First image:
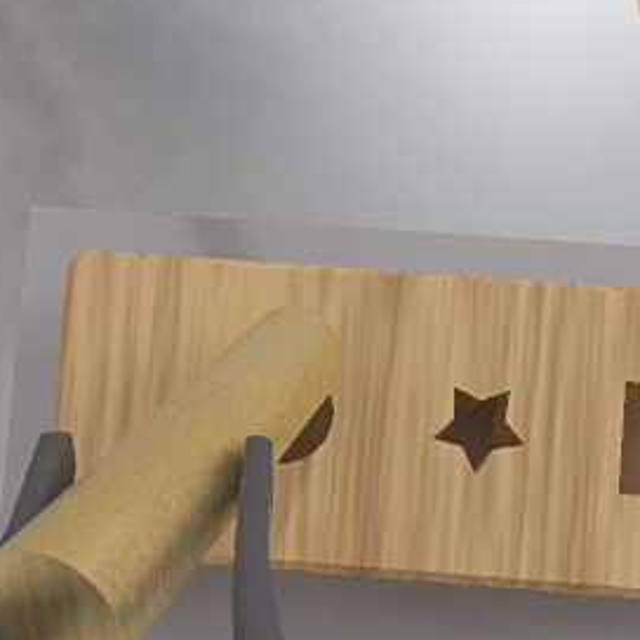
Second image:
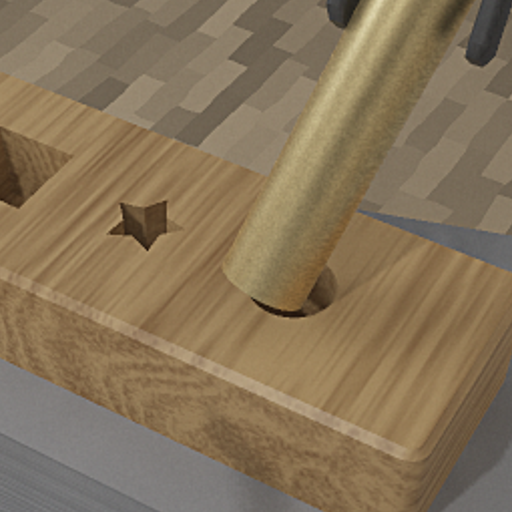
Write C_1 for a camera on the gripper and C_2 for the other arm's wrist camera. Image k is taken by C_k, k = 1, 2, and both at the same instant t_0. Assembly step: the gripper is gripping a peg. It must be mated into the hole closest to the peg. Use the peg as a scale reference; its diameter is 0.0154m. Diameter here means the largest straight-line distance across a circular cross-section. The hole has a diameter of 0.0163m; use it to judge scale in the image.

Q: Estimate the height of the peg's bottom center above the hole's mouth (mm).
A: 6 mm
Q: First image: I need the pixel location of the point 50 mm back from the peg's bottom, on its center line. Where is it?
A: [169, 491]
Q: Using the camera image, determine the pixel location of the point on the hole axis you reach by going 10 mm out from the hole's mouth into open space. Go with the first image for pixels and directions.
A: [278, 401]
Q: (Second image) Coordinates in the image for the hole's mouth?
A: [292, 284]
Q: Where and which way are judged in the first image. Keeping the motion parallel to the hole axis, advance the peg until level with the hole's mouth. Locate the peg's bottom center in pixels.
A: [297, 363]
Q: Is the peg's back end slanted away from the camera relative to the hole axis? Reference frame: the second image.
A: yes
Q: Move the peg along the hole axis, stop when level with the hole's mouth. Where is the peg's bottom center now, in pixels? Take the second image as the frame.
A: [261, 308]
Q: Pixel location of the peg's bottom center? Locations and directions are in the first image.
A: [295, 355]
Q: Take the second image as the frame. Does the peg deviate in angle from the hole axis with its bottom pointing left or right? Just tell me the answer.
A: left
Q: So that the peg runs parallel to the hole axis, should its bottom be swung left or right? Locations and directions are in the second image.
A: right
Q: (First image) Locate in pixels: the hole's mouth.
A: [282, 412]
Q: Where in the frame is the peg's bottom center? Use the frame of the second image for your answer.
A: [262, 284]
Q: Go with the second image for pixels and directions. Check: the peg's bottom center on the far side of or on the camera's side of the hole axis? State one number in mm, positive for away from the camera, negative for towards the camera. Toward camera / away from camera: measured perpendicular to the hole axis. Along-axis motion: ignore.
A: -6
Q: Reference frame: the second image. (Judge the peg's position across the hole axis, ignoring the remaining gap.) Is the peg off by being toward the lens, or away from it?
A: Toward the lens, 6 mm.
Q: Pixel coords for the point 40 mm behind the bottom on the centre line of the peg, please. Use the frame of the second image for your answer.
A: [377, 73]
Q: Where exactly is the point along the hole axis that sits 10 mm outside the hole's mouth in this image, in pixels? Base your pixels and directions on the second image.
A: [294, 243]
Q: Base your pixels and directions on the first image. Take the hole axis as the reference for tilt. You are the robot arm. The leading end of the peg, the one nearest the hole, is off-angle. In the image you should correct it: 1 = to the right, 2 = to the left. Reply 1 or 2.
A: 2
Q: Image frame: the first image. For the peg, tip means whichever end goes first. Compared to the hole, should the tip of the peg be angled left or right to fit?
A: Left.
